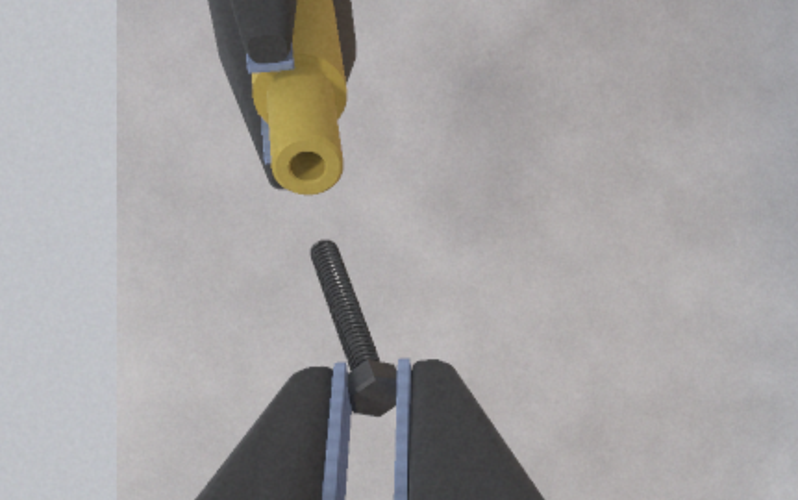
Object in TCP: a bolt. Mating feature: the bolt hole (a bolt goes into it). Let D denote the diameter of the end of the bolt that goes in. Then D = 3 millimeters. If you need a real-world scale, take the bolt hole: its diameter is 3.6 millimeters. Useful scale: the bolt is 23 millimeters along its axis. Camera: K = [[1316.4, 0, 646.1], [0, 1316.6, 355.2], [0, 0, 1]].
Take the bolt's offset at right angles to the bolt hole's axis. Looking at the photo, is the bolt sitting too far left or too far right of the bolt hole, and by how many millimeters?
Too far right, 0.7 mm

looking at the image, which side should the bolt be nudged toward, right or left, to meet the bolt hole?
left

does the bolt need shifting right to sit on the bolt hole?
no

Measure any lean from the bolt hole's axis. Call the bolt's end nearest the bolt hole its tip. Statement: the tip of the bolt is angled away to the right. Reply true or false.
false

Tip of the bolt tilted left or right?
Left

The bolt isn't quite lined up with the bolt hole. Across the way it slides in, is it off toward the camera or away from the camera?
away

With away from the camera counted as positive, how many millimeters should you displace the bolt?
-5.6 mm

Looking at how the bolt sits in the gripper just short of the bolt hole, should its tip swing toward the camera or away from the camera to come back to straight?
Its tip should swing 2° away from the camera.

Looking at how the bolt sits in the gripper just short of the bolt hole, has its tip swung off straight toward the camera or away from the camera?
Its tip has swung 2° toward the camera.
